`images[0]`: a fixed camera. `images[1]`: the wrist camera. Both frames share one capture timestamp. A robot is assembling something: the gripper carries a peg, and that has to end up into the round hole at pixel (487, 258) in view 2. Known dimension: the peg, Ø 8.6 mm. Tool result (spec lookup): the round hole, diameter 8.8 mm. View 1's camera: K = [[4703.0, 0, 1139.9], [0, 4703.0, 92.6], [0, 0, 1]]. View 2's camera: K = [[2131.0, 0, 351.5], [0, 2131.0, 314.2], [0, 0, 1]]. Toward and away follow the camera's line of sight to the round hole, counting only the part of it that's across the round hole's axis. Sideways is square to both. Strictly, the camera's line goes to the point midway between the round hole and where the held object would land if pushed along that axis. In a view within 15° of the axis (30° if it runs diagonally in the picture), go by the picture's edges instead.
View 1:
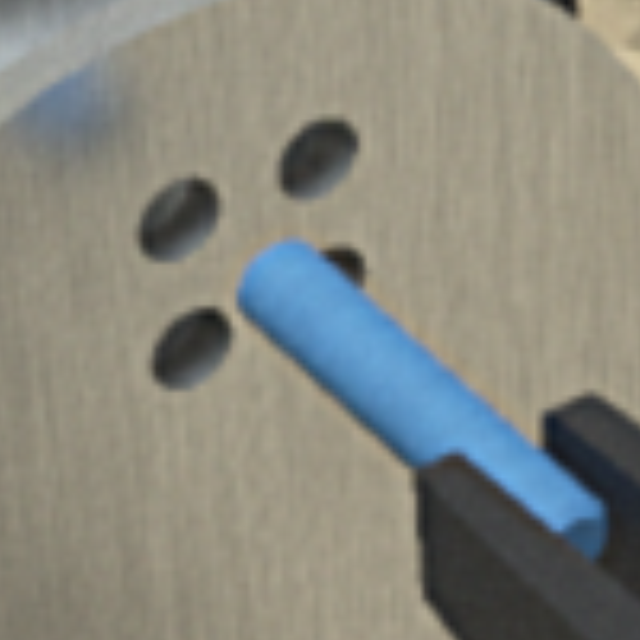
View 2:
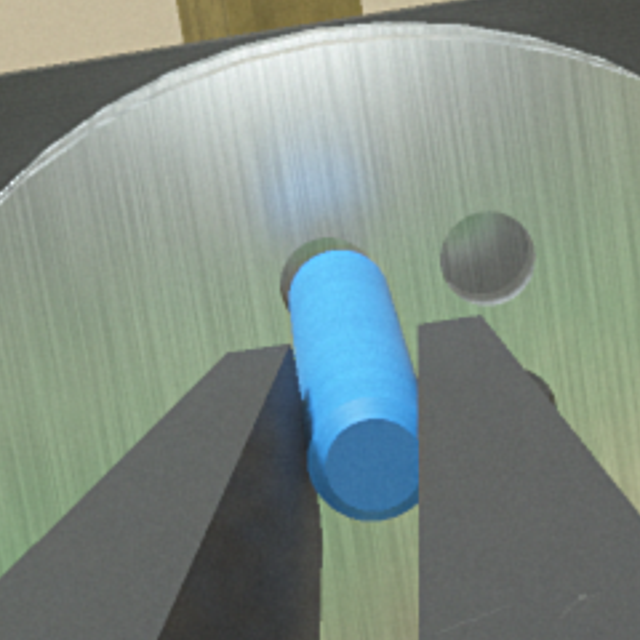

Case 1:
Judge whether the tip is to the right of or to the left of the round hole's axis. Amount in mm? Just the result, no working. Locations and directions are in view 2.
14.3 mm left
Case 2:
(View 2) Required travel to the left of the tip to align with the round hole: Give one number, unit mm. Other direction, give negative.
-14.3
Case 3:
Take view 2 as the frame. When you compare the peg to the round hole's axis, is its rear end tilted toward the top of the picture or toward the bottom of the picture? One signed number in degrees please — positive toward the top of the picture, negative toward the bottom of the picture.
-2.6
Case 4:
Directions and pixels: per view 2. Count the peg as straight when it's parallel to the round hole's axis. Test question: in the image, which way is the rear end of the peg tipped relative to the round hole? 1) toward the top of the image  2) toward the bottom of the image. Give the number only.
2
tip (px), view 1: (271, 276)
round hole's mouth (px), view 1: (317, 159)
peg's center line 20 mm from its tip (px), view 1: (401, 394)
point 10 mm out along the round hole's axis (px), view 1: (380, 209)
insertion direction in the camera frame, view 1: [-0.67, -0.45, 0.59]
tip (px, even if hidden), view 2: (339, 296)
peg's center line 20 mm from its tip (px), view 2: (352, 360)
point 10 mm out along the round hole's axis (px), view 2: (500, 279)
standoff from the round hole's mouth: 14.0 mm
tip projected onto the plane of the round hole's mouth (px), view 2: (332, 265)
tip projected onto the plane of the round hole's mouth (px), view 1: (184, 202)
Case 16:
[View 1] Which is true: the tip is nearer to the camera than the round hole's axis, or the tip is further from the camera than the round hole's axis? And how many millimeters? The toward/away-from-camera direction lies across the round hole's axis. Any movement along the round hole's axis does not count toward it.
9.5 mm nearer
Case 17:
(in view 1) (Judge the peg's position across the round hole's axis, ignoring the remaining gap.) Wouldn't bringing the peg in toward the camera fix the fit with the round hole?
No
